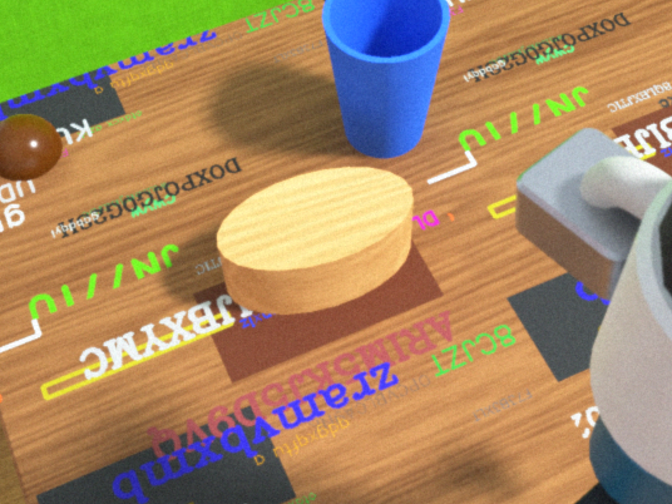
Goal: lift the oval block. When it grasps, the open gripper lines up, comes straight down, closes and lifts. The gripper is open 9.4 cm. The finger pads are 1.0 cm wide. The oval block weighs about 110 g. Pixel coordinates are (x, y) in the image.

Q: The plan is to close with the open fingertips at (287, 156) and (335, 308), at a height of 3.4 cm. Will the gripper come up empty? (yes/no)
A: no
